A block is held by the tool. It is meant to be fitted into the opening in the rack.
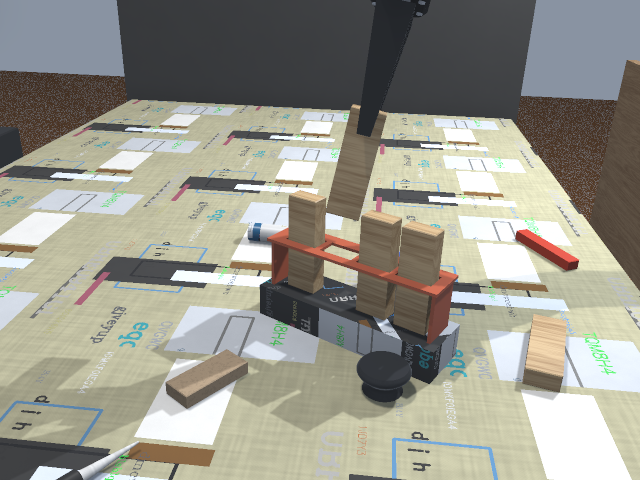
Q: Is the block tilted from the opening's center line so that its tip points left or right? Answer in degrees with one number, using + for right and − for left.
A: -11
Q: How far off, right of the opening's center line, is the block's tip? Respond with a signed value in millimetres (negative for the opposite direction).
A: 0
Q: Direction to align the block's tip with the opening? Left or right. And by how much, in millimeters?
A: 0 mm
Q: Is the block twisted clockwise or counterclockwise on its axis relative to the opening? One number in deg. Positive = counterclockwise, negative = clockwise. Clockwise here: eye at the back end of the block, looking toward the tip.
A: 27
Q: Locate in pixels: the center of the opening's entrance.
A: (341, 251)
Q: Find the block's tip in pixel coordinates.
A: (342, 214)
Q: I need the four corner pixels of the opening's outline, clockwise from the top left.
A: (319, 249), (332, 242), (362, 252), (350, 260)
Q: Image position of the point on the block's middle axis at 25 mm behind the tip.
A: (350, 185)
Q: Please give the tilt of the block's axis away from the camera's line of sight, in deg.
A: 72
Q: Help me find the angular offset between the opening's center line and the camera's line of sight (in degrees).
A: 64
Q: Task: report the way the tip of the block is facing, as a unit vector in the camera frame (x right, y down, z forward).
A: [-0.22, 0.91, 0.35]
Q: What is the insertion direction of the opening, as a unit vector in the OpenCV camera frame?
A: [-0.03, 0.91, 0.42]
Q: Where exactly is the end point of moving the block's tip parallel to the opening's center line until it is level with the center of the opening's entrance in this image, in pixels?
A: (341, 251)
